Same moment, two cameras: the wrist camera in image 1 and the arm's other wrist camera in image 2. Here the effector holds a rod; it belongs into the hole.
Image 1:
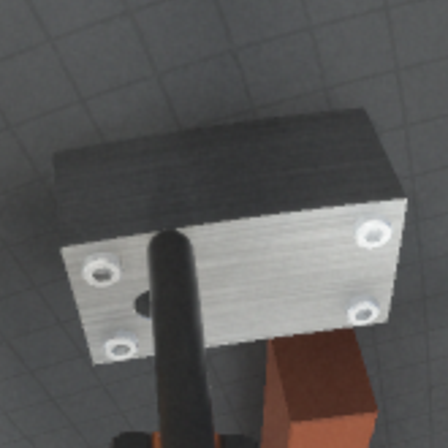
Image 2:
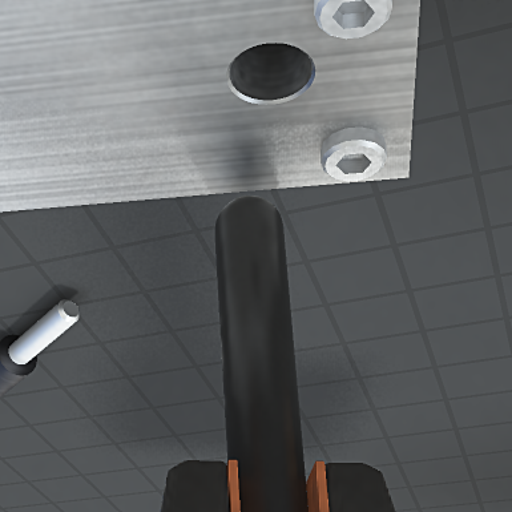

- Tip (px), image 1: [168, 235]
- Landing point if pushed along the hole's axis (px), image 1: [167, 228]
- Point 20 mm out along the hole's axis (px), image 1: [172, 404]
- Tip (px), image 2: [247, 204]
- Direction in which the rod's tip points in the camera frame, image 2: [0.01, -0.90, 0.43]
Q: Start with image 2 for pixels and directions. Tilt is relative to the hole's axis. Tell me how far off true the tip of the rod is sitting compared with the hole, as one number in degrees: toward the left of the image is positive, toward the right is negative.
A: 3°
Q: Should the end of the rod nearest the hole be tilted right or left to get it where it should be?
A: right
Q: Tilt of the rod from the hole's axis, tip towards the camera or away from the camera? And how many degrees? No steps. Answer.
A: 4 deg away
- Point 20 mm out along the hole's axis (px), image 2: [271, 262]
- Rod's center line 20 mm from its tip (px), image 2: [258, 367]
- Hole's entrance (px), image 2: [270, 74]
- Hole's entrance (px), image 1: [156, 304]
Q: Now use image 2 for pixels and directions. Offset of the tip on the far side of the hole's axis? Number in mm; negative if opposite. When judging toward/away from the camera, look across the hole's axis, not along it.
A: 17.5
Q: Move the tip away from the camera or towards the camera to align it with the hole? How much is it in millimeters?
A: 17.5 mm towards
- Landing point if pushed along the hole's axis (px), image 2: [247, 192]
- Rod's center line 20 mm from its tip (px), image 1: [179, 346]
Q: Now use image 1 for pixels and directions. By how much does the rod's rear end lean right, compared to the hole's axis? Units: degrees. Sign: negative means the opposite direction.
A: -4
